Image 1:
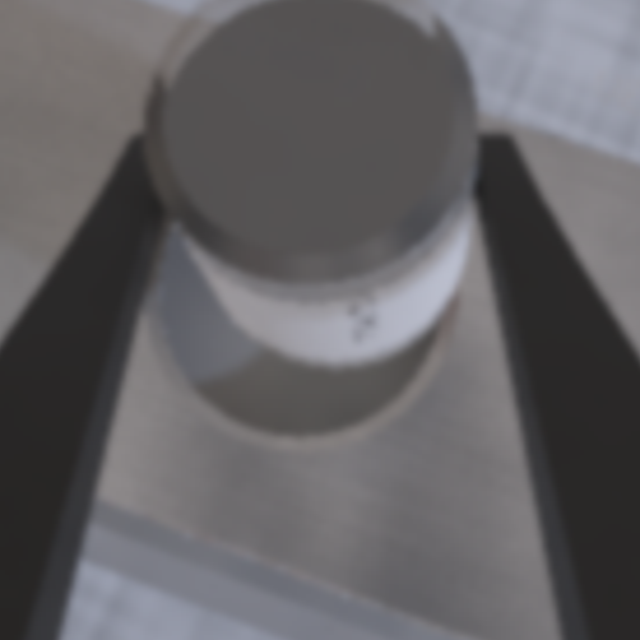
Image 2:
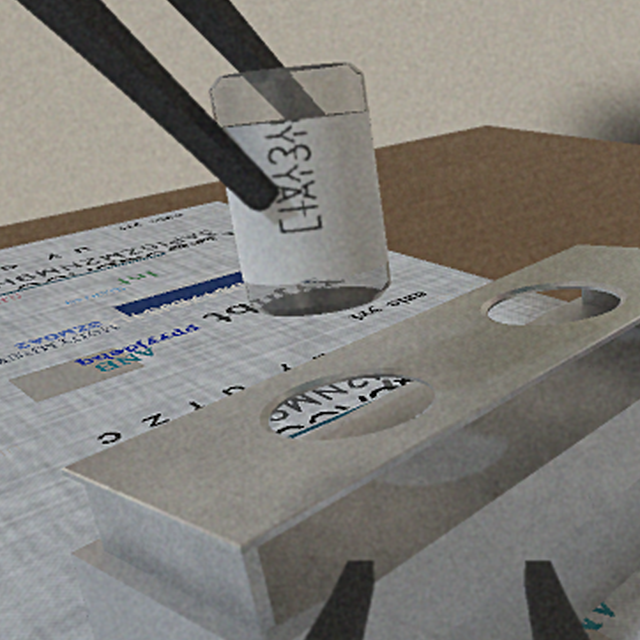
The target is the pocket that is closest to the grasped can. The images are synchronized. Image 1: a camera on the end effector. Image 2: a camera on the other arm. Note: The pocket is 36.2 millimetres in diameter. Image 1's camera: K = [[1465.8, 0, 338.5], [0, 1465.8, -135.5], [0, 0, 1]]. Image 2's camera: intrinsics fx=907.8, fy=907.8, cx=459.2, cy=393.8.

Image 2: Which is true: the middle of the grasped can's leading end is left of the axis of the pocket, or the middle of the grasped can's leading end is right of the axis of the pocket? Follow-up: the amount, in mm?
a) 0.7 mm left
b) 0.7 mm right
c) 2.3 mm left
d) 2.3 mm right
c

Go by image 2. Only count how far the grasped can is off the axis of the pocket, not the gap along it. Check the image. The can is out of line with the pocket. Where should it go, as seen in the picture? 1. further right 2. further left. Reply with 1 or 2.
1

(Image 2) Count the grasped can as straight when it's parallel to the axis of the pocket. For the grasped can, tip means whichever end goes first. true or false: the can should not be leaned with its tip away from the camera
false

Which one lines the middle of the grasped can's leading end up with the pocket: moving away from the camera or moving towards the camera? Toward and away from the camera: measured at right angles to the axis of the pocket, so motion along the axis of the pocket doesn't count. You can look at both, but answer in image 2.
away

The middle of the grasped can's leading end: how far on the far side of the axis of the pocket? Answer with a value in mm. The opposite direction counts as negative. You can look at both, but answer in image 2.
-3.9
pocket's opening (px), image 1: [301, 283]
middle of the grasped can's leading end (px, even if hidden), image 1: [336, 235]
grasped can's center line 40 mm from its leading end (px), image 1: [311, 122]
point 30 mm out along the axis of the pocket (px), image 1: [295, 223]
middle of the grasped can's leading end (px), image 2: [321, 300]
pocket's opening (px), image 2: [351, 401]
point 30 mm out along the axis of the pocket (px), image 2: [326, 265]
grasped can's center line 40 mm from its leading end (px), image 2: [288, 93]
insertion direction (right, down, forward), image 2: [0.13, 0.92, 0.36]
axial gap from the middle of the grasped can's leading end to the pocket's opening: 24.0 mm
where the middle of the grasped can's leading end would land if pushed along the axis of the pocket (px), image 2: [342, 409]
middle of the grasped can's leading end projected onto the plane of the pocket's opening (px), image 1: [337, 282]

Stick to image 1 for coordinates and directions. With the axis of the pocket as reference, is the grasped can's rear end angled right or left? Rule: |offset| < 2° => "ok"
left

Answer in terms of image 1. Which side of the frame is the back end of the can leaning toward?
Left
